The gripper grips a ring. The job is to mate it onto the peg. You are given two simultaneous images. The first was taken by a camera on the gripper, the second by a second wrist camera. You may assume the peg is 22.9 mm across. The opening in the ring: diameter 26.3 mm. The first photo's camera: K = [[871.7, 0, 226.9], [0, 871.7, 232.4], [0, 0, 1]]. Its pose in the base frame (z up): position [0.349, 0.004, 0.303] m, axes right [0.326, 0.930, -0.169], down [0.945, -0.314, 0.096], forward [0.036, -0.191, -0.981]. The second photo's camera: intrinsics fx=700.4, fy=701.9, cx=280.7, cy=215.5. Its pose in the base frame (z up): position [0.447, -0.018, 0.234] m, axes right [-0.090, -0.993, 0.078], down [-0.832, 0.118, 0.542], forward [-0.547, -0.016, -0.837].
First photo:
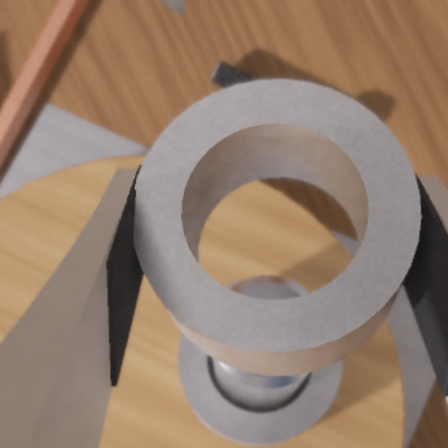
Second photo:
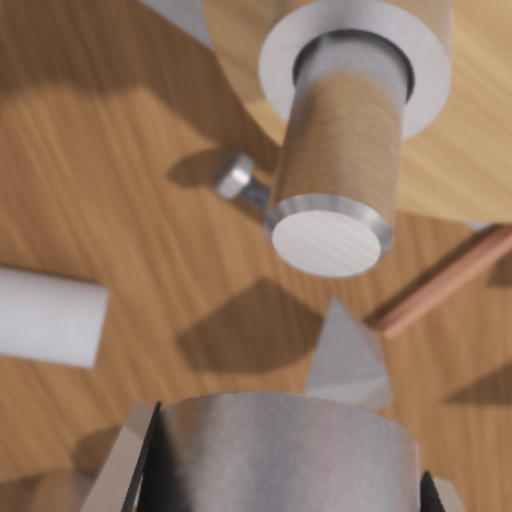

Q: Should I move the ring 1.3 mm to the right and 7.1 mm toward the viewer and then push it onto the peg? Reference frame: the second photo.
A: No. Swing the ring's back end 4° to the left and 3° toward the viewer, pivoting on its leading end. Then make that move, and push it straight on.
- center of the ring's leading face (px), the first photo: (278, 252)
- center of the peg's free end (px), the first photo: (268, 329)
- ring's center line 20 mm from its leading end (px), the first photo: (274, 211)
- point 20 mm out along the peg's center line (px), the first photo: (273, 310)
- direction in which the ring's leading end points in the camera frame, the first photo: [0.08, 0.31, 0.95]
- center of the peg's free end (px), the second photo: (325, 245)
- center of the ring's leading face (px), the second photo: (284, 441)
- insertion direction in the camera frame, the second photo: [0.17, -0.77, 0.61]
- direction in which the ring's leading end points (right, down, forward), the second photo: [0.10, -0.81, 0.58]
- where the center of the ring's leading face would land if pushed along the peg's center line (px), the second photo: (314, 266)
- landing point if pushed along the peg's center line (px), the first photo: (269, 293)
